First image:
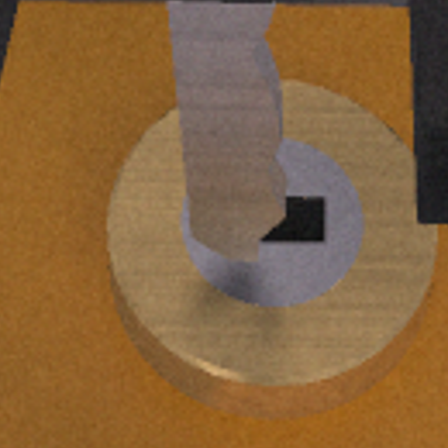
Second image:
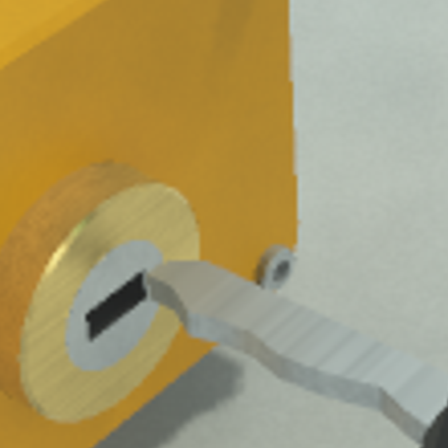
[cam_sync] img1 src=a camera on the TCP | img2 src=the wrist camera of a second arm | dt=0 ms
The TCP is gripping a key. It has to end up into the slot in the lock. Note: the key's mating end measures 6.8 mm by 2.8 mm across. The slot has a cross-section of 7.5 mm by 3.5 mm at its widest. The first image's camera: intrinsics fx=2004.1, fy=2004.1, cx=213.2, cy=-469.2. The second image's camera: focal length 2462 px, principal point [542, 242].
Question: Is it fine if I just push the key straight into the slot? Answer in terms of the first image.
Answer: Not yet. Swing the key's rear end 3 degrees to the right, pivoting on its tip. Twist it 2 degrees anticlockwise, as seen from its rear end. Shift the key 1.8 mm to the right and 3.4 mm further from the camera. Then slide it straight in.
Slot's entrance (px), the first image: [272, 219]
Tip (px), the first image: [244, 241]
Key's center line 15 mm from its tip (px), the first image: [236, 124]
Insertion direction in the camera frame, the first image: [0.00, 0.73, 0.68]
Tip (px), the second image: [155, 279]
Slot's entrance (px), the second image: [116, 305]
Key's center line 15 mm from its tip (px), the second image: [292, 345]
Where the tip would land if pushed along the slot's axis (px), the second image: [128, 265]
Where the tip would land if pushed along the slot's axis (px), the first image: [243, 264]
